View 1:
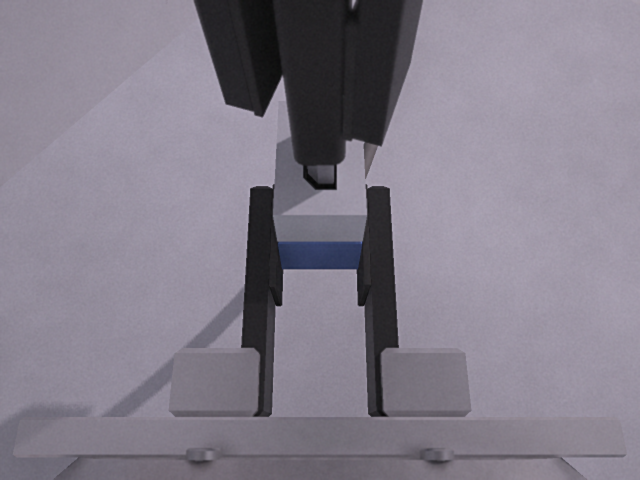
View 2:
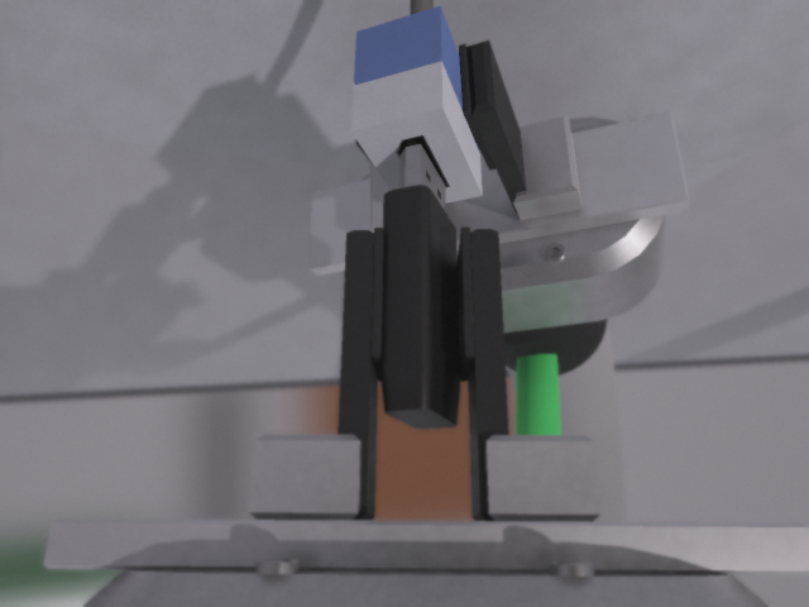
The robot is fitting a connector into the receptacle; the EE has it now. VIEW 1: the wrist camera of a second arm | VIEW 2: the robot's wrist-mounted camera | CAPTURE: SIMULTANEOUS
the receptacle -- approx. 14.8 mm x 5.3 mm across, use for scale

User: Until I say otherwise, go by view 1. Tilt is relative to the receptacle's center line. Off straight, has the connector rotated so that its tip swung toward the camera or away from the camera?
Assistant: Away from the camera
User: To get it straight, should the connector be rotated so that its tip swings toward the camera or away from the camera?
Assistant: Toward the camera
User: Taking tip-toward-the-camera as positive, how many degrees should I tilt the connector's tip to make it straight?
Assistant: 4 degrees
